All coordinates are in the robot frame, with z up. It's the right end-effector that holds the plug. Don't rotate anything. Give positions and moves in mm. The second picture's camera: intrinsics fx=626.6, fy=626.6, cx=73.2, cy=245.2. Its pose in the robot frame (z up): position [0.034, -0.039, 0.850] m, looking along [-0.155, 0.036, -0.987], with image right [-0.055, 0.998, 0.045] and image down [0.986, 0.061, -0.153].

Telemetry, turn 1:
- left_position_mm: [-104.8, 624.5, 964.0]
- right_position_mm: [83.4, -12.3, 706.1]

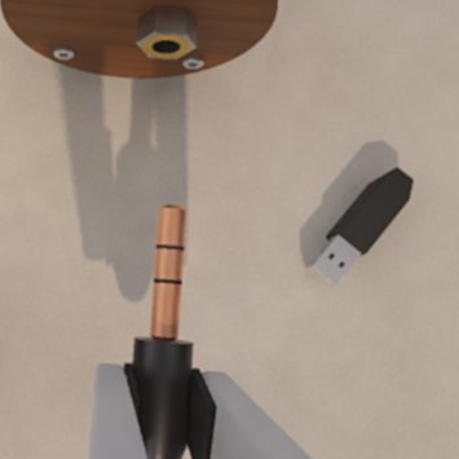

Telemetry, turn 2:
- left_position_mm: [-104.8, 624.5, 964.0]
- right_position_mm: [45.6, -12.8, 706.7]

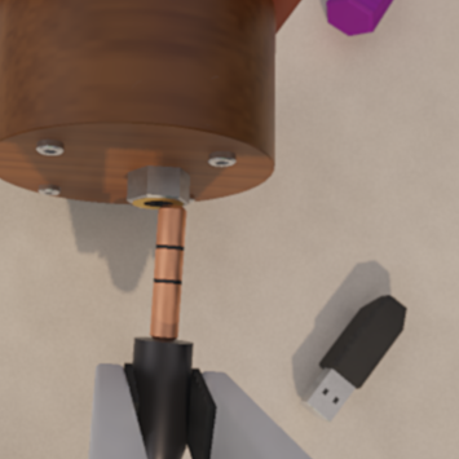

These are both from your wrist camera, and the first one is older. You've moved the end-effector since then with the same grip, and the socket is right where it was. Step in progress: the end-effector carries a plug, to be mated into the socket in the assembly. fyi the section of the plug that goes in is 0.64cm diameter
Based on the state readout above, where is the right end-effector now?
[45.6, -12.8, 706.7]
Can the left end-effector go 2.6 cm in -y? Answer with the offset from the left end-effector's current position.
[0.0, -26.0, 0.0]
